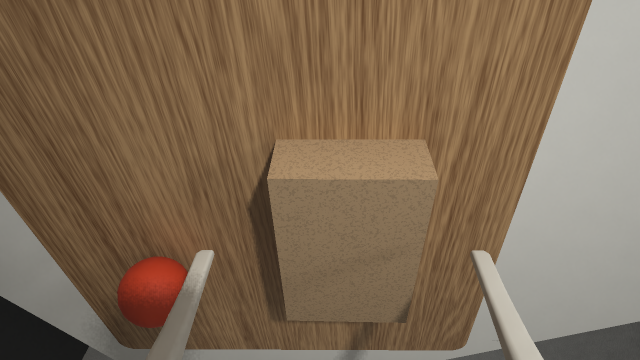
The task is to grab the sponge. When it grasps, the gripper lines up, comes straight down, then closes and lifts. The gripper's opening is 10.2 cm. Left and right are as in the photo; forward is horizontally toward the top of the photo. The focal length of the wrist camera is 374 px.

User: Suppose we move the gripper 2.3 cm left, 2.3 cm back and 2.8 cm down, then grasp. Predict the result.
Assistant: A finger hits the sponge on the way in.
